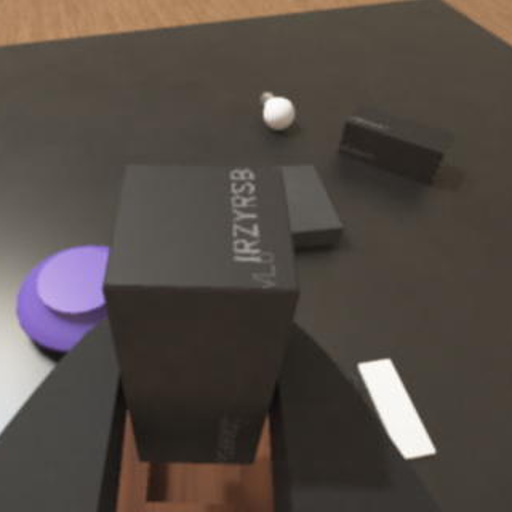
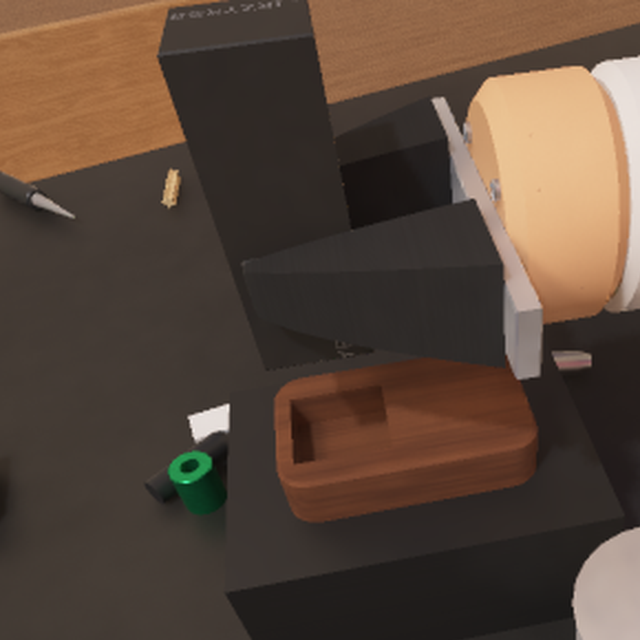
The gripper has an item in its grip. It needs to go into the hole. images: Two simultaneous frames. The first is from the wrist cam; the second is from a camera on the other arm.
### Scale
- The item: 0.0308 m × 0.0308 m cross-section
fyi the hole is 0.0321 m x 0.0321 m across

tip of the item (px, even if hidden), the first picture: (197, 410)
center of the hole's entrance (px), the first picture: (195, 453)
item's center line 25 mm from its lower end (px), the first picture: (198, 367)
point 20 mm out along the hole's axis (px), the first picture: (196, 430)
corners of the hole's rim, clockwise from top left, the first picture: (153, 408), (240, 410), (244, 504), (145, 502)
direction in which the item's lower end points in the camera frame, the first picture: [-0.01, 0.67, 0.74]
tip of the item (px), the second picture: (317, 331)
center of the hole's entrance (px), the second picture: (339, 422)
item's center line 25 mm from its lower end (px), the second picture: (296, 251)
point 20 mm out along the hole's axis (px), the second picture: (326, 374)
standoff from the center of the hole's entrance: 36 mm
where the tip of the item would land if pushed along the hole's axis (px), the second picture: (340, 421)
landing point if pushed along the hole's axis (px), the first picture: (196, 455)

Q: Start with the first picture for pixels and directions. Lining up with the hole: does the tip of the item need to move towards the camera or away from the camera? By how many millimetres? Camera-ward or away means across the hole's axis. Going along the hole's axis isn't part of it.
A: 1 mm away

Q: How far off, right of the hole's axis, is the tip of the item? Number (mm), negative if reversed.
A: 0
